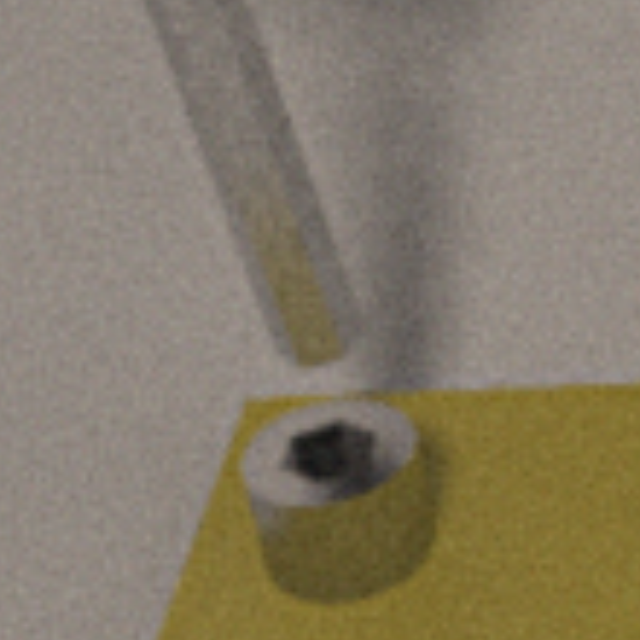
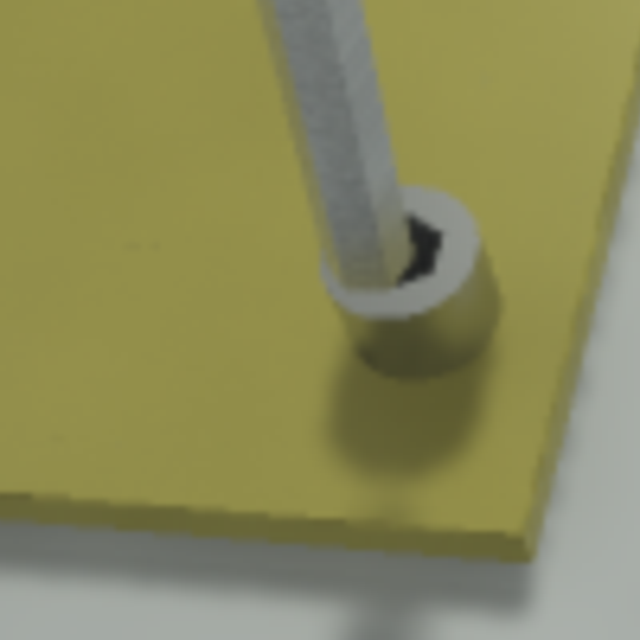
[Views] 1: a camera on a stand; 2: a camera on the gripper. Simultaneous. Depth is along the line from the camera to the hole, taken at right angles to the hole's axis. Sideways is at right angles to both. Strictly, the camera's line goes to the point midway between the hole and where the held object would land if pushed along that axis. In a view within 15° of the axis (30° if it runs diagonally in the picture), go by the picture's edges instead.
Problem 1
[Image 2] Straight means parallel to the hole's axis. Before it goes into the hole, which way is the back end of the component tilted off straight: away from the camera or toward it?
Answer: The back end is tilted 6° toward the camera.
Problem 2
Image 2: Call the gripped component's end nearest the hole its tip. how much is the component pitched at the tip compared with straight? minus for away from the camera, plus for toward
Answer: -6°
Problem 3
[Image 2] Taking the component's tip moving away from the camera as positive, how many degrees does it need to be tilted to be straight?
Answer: -6°
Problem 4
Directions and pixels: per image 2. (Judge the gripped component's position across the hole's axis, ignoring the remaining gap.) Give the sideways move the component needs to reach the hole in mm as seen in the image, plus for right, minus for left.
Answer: +2 mm
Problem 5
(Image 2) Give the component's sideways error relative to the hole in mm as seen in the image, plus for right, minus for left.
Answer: -2 mm
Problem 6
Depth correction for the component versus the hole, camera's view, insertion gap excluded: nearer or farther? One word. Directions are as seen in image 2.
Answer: farther
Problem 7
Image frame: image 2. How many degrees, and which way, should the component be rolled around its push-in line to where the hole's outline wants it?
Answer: 17° counterclockwise.
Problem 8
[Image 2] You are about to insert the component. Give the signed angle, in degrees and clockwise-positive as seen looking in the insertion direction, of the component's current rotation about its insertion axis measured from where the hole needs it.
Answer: +17°
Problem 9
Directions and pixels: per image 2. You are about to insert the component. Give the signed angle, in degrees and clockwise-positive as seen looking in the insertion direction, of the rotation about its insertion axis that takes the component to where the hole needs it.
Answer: -17°
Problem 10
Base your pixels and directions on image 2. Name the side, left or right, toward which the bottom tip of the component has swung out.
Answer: left
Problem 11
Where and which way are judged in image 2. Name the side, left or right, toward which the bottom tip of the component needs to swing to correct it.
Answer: right
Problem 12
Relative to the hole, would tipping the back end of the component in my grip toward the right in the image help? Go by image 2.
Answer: No
